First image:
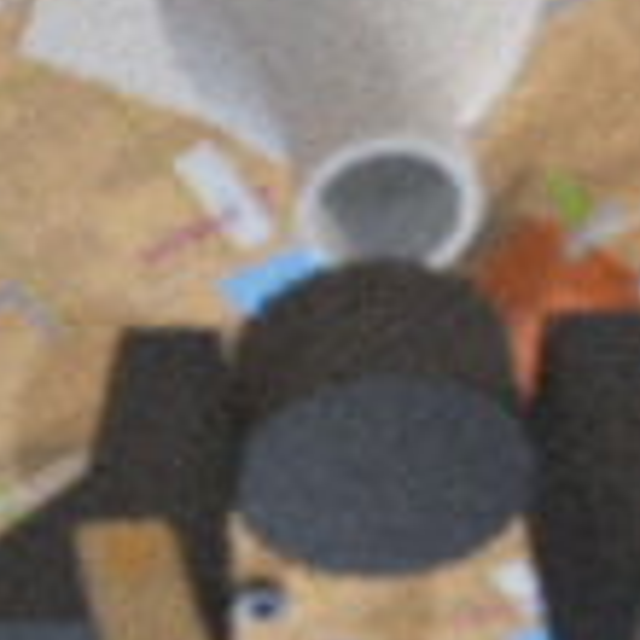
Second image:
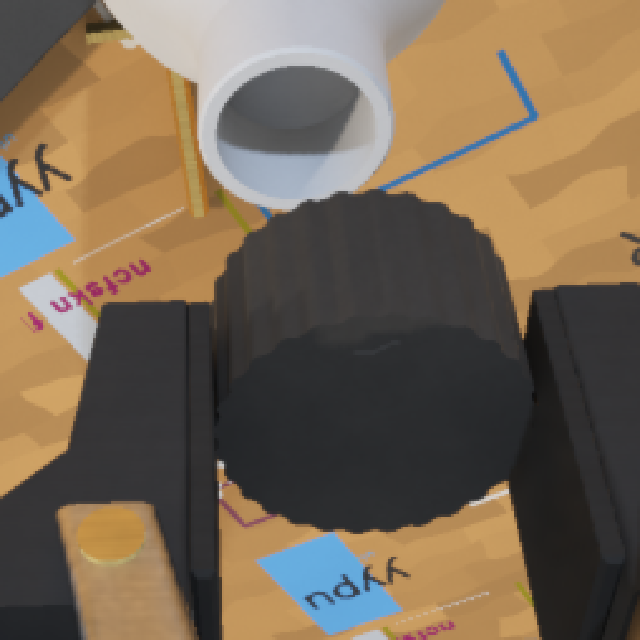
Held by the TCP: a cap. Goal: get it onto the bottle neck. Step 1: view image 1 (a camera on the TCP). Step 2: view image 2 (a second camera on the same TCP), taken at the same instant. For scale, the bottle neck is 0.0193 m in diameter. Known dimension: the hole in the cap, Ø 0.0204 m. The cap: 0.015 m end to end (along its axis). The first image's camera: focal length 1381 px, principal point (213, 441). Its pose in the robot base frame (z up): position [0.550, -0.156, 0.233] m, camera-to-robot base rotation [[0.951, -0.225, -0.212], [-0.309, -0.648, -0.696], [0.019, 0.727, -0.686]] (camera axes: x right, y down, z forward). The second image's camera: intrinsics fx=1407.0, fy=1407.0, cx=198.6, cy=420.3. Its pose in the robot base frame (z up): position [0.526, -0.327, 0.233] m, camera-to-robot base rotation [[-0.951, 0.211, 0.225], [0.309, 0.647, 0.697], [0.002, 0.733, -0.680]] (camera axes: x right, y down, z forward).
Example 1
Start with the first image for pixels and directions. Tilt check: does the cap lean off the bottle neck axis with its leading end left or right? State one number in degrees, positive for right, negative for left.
+1
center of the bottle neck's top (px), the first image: (386, 214)
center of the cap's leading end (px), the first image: (368, 366)
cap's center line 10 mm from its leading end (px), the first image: (378, 446)
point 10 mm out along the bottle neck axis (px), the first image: (397, 276)
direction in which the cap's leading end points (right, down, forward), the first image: [-0.01, -0.73, 0.68]
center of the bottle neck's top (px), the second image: (296, 134)
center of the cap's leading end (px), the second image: (358, 308)
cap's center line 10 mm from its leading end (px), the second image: (368, 390)
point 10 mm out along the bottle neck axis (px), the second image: (301, 198)
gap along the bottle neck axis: 23.9 mm
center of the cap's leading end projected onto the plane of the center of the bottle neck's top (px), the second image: (339, 144)
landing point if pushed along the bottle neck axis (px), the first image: (346, 206)
